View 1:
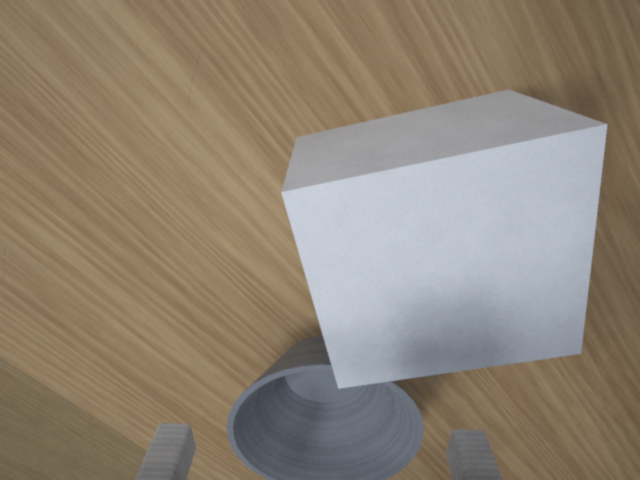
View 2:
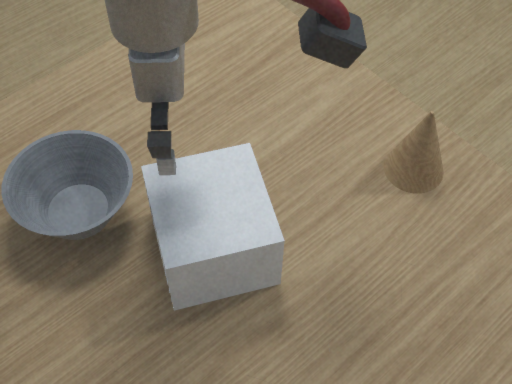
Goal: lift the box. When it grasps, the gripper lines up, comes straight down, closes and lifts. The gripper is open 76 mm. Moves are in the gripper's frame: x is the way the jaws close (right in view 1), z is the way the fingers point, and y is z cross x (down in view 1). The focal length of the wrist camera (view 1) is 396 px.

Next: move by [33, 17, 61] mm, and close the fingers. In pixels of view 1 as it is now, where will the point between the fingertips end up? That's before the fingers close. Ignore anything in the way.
[394, 341]

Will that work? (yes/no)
no
